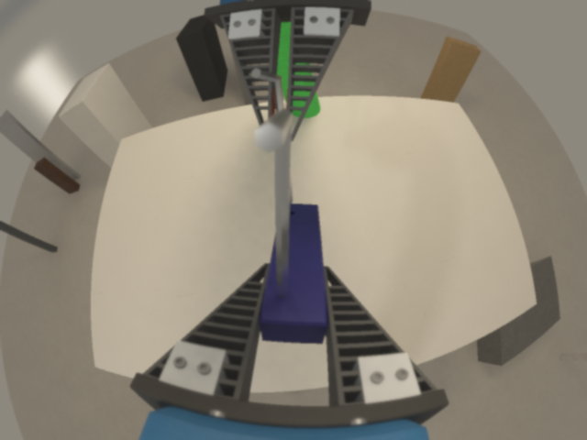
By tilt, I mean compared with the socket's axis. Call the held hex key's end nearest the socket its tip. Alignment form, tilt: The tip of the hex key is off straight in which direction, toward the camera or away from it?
The tip is off straight by 5.4° toward the camera.
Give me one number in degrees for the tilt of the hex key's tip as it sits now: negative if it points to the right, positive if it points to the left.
-7.0°
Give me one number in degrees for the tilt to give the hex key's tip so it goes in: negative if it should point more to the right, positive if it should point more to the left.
+7.0°
